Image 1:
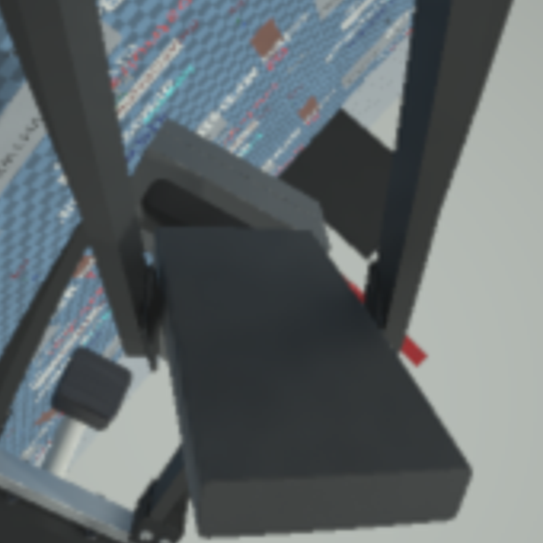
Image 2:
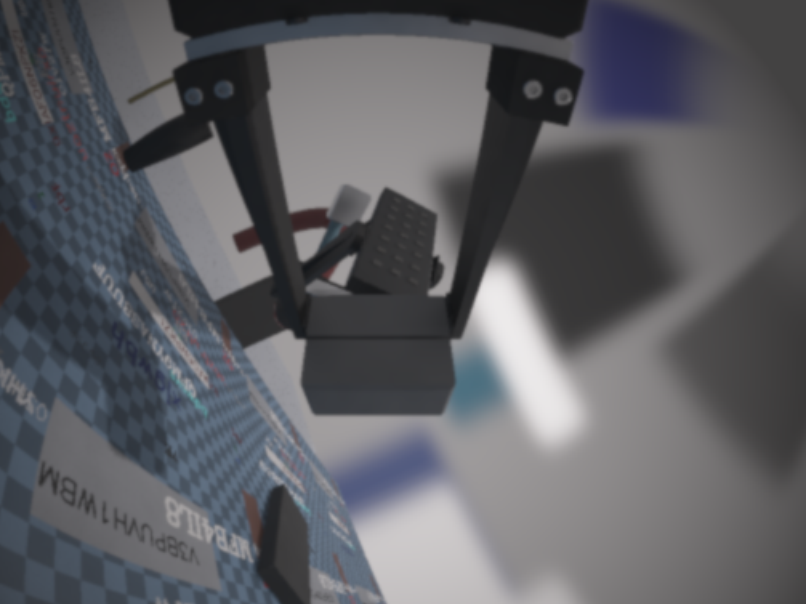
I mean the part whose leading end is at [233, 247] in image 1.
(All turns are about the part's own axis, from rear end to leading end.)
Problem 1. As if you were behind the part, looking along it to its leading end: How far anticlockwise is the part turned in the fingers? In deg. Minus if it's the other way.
-7
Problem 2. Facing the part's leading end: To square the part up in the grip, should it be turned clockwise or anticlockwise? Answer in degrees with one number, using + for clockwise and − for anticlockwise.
7
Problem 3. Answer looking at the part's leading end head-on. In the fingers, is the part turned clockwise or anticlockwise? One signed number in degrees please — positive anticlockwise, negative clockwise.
7
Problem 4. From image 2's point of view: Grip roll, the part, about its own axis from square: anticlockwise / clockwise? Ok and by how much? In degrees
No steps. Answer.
7 degrees anticlockwise
